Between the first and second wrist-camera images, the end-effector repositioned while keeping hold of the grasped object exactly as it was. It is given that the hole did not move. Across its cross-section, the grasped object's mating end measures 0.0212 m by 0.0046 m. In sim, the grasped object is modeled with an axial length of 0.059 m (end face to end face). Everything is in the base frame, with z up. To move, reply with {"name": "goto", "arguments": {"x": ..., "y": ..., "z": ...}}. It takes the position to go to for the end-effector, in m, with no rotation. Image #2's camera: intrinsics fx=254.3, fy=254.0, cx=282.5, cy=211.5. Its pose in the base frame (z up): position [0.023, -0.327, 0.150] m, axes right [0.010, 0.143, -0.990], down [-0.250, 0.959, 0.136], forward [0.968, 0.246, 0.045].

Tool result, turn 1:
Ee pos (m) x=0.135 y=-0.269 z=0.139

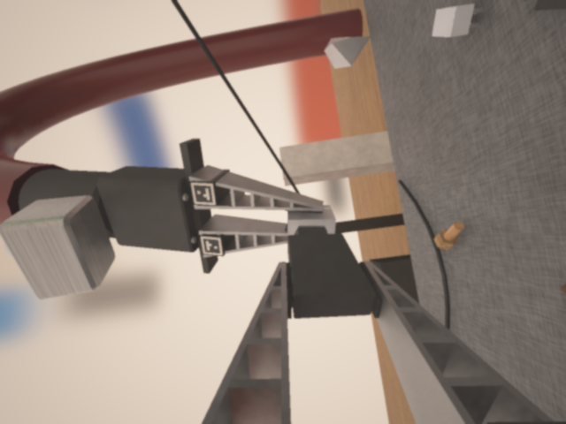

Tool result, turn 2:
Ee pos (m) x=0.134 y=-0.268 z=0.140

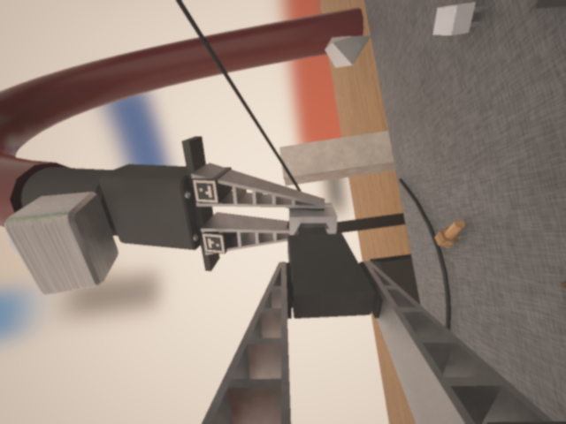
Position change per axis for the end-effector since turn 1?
x=-0.001 y=0.001 z=0.001

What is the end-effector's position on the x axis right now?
0.134 m

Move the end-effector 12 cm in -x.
{"name": "goto", "arguments": {"x": 0.014, "y": -0.268, "z": 0.140}}
